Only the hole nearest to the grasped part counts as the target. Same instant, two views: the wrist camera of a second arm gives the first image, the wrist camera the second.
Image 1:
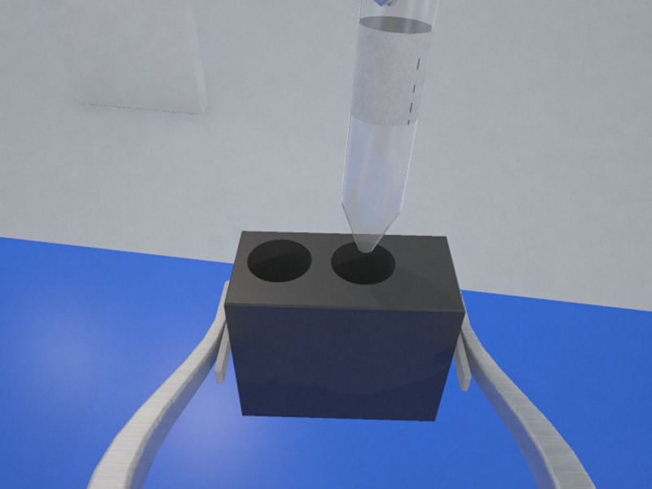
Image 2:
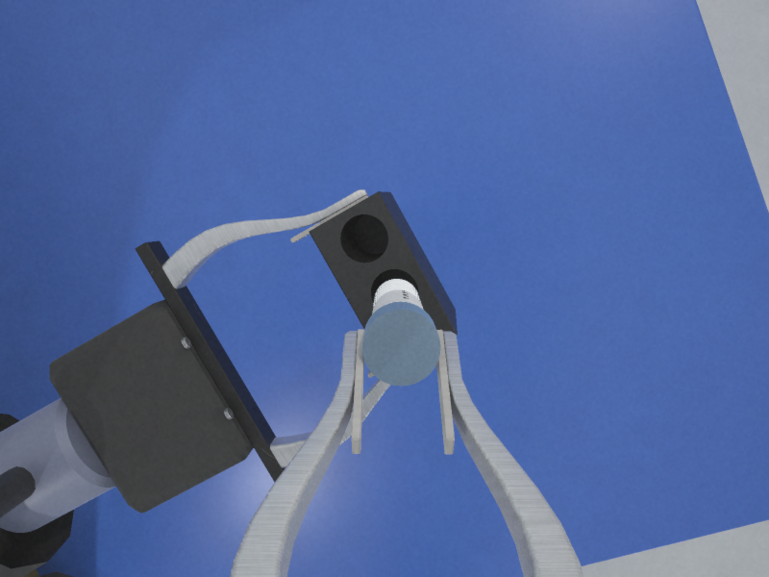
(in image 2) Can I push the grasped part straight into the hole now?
No. Swing the grasped part's tail end 6° left, pivoting on its tip. Shift the grasped part 0.9 mm left. Then slide it straight in.
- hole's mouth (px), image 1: (363, 262)
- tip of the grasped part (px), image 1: (365, 248)
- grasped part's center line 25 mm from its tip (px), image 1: (376, 168)
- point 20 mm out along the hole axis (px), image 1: (367, 205)
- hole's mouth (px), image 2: (394, 292)
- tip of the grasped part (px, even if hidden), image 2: (396, 294)
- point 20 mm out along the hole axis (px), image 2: (389, 302)
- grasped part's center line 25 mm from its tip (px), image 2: (397, 306)
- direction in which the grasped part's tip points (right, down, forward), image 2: [0.00, -0.16, 0.99]
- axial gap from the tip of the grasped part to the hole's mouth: 4.4 mm
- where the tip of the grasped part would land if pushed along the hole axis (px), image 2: (397, 292)
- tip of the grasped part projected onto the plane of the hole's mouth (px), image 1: (364, 260)

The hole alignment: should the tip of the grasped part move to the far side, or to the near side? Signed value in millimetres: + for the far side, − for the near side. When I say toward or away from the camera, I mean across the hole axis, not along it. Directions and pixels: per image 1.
-0.8
